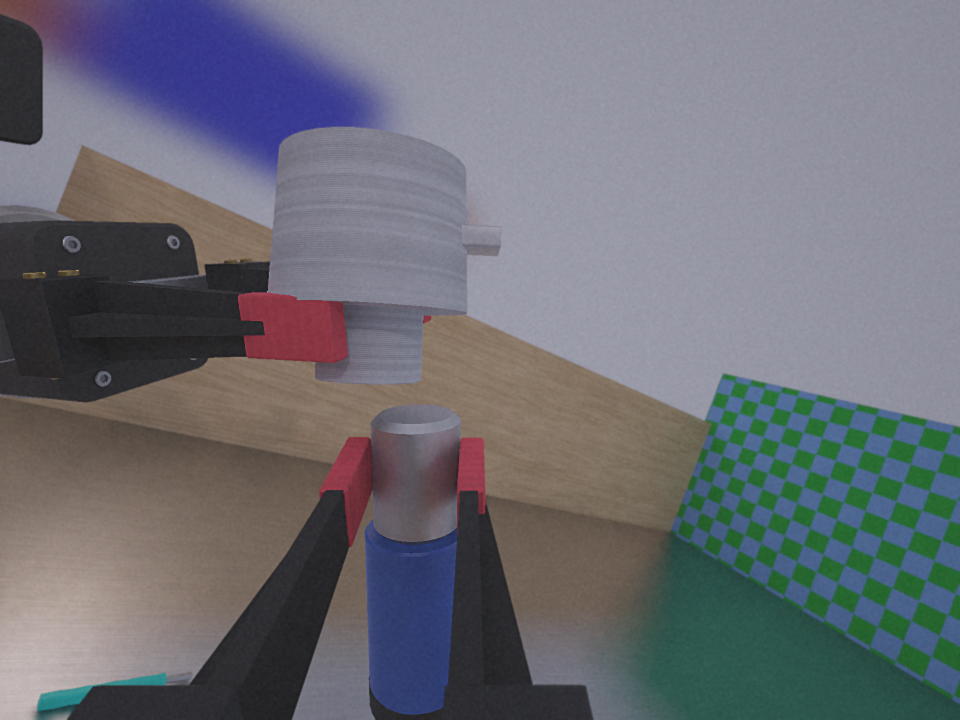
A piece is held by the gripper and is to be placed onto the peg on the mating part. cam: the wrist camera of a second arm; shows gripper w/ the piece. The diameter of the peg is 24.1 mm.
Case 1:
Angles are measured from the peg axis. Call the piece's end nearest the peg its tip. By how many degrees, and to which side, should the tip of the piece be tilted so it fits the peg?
3° to the right

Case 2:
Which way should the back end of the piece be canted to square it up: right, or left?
It should be canted left.

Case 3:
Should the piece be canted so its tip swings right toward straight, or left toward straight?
Right

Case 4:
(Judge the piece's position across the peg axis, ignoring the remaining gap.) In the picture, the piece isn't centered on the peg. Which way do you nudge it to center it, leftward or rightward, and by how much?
Rightward, 12.4 mm

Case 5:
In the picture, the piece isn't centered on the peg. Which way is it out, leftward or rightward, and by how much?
Leftward, 12.4 mm

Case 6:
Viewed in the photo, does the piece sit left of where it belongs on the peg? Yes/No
Yes

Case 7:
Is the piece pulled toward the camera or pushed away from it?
pushed

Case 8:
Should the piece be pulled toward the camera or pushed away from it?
pulled

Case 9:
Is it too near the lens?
No

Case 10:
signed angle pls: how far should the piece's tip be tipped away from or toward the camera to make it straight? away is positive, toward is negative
+6°
